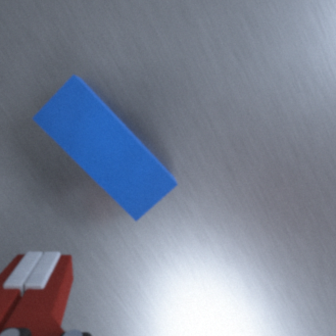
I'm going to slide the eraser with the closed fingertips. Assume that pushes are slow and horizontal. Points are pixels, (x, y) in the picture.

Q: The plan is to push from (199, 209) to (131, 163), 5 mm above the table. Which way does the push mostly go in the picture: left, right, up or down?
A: left

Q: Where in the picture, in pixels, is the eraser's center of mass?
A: (108, 150)

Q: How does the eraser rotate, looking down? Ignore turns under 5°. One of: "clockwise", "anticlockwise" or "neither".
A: neither
